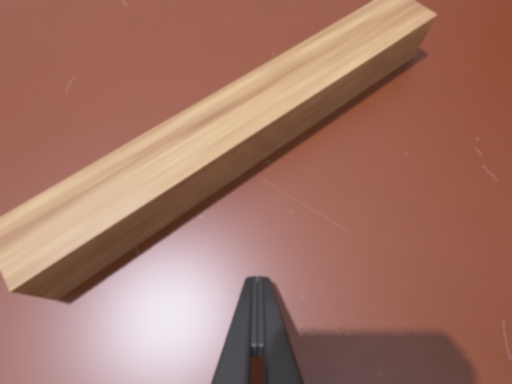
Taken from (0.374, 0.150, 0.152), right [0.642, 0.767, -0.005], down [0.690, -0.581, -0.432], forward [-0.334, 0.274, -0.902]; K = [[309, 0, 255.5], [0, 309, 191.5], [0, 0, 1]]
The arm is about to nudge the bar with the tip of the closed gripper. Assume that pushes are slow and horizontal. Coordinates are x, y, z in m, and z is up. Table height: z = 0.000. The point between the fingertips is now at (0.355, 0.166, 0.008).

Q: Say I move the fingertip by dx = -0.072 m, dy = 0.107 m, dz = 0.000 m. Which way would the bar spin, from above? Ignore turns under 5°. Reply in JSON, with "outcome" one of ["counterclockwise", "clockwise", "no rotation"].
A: {"outcome": "counterclockwise"}
